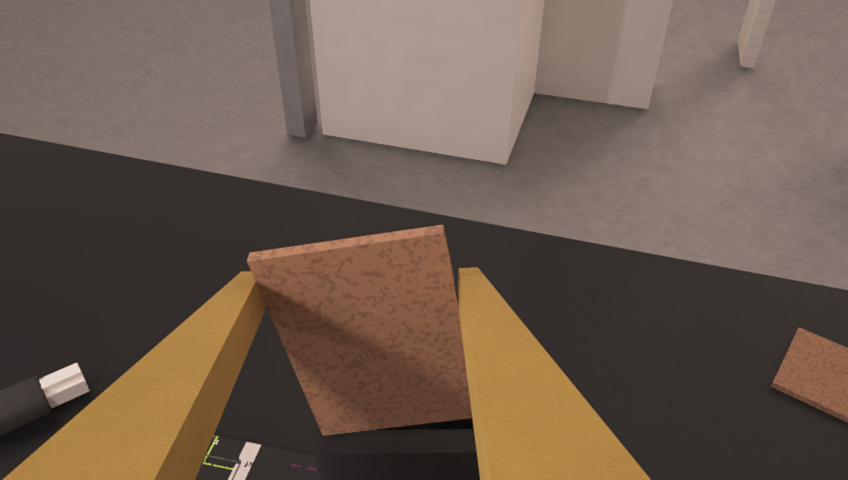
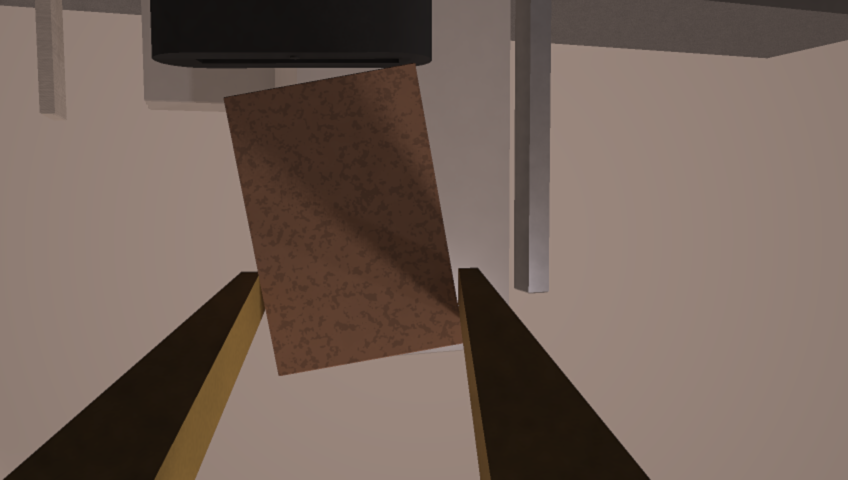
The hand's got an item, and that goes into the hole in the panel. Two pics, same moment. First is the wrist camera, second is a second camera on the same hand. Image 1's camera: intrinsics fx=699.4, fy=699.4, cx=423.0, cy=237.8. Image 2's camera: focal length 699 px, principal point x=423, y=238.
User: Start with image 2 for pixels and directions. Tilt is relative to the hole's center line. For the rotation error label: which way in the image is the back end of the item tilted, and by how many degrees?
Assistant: Right, 10°
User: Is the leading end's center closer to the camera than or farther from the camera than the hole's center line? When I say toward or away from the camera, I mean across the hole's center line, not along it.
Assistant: closer
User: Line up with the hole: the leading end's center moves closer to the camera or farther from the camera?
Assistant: farther
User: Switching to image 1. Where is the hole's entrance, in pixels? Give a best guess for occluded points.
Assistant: x=419, y=421
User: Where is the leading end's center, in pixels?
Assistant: x=400, y=422
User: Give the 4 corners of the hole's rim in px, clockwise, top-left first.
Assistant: x=339, y=414, x=499, y=412, x=501, y=428, x=337, y=430
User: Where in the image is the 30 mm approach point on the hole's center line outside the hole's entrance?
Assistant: x=419, y=342
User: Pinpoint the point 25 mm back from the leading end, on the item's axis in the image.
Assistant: x=379, y=356
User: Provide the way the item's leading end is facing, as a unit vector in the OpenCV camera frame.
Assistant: [0.17, 0.77, 0.62]
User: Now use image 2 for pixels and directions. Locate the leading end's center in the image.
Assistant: x=319, y=80
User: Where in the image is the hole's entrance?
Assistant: x=299, y=61
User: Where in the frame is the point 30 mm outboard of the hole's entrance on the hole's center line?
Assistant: x=301, y=204
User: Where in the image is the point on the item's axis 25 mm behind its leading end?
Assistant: x=342, y=200
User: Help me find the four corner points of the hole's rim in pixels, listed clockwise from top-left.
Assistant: x=195, y=59, x=398, y=58, x=399, y=62, x=202, y=63
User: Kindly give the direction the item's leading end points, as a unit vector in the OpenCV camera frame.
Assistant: [-0.18, -0.98, -0.08]
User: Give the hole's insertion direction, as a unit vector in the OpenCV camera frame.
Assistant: [0.00, -1.00, -0.07]
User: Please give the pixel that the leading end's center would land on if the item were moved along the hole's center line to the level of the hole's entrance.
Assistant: x=319, y=57
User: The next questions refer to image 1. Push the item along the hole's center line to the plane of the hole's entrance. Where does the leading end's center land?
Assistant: x=401, y=433
